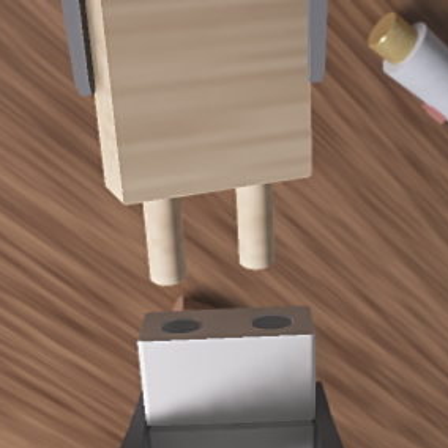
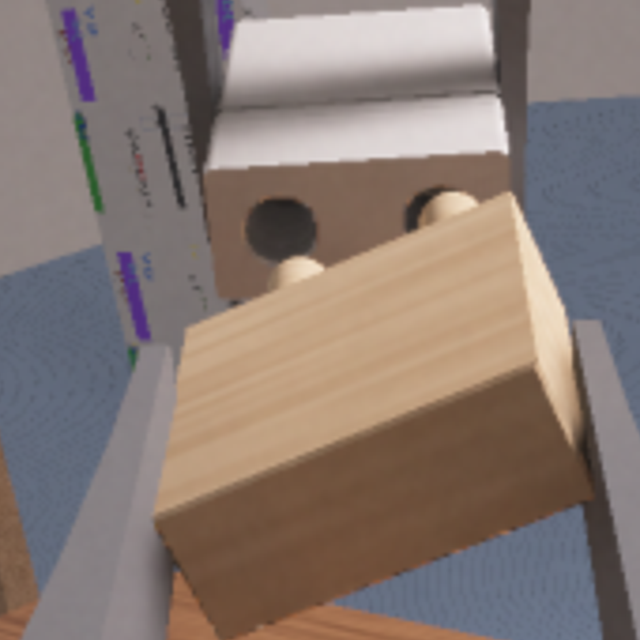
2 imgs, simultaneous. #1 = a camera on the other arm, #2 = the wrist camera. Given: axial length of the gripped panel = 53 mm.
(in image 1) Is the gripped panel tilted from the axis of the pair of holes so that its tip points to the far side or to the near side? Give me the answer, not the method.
far side
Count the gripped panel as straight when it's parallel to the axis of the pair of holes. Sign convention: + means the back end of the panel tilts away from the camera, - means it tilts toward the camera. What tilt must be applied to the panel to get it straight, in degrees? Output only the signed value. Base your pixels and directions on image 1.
+2
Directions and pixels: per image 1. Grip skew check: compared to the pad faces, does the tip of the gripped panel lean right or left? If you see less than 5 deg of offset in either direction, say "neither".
neither
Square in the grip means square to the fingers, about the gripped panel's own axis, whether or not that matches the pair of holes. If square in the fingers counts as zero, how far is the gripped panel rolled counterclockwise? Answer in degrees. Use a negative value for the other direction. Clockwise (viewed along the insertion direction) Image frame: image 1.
21
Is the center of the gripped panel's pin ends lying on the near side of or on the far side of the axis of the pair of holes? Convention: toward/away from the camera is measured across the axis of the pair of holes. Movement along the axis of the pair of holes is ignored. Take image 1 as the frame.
near side
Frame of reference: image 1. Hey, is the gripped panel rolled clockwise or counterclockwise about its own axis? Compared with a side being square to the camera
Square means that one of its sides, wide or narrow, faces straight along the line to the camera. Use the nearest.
counterclockwise
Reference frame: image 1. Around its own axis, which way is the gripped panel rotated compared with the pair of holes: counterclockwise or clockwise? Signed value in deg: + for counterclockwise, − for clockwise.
21
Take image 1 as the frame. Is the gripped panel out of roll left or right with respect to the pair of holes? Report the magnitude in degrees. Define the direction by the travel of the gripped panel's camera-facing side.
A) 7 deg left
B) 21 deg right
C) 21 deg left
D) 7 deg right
B
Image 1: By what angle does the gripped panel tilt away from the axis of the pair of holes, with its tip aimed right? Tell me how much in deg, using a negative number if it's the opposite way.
0
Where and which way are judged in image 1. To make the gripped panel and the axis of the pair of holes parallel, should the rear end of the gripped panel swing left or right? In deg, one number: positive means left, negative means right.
0
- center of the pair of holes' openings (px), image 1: x=226, y=322
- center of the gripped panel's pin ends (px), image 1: x=213, y=272
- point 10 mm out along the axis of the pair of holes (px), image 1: x=223, y=270
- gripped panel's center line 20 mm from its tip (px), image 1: x=206, y=158
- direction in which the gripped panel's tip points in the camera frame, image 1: [0.06, 0.88, 0.47]
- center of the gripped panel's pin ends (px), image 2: x=375, y=252
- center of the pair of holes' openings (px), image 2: x=360, y=226
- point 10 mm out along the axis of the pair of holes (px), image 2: x=359, y=266
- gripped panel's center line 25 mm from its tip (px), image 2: x=374, y=357
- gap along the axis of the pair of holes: 10 mm
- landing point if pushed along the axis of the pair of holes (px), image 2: x=375, y=212
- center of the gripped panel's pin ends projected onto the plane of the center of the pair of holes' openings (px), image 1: x=217, y=326
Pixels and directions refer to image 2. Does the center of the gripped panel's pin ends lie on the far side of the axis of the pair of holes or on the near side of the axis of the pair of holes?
near side
